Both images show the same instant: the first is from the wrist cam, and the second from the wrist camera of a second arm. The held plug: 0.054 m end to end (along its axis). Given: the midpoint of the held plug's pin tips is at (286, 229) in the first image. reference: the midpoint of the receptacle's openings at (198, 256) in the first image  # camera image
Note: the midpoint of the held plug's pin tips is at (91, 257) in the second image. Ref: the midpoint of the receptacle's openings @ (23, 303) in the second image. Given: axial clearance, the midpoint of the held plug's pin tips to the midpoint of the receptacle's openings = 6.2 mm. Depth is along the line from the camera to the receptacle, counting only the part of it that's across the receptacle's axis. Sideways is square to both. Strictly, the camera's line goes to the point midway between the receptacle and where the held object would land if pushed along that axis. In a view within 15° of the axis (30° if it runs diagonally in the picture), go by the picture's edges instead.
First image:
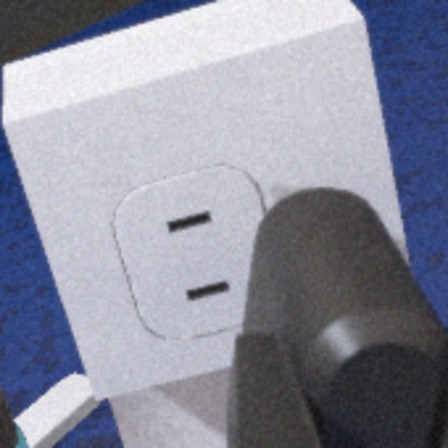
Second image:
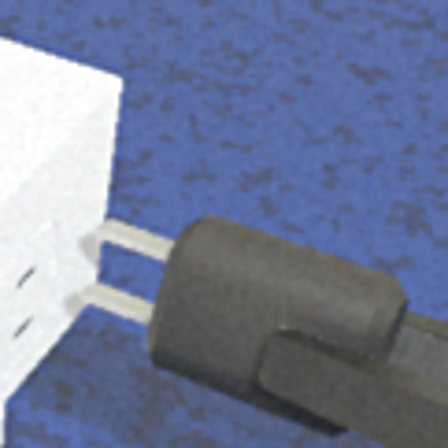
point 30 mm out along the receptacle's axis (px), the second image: (173, 365)
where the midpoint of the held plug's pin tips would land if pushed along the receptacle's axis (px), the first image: (279, 211)

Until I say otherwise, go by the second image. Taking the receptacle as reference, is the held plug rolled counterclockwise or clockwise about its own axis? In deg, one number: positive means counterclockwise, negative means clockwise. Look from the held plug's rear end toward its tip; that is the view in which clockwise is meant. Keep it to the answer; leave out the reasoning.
-19

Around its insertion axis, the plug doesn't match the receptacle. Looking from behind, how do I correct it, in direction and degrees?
Counter-clockwise by 19°
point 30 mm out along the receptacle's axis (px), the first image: (226, 357)

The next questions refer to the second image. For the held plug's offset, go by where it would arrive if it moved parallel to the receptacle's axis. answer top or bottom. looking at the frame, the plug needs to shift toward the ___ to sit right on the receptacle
bottom
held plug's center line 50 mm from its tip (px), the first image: (365, 414)
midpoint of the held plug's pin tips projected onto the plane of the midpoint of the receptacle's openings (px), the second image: (61, 246)
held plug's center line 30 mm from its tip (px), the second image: (244, 314)
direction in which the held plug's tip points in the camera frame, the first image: [0.02, -0.46, 0.89]

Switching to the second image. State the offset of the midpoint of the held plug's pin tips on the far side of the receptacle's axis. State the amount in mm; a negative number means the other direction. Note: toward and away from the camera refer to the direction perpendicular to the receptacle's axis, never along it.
7.1

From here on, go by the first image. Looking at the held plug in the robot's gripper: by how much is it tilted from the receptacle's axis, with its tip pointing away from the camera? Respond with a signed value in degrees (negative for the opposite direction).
1

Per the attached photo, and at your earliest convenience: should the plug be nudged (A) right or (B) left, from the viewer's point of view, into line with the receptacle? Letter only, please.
B

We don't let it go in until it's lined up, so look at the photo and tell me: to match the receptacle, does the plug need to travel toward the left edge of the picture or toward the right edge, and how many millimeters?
Toward the left edge, 13.9 mm
